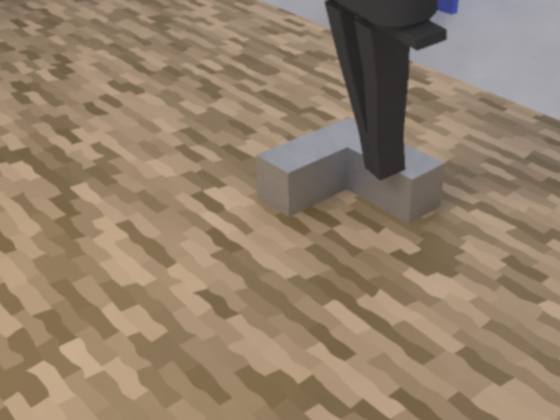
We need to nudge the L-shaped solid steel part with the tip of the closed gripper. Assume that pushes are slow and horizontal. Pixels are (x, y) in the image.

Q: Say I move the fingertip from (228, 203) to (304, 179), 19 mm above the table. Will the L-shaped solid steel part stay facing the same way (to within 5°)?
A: Yes.
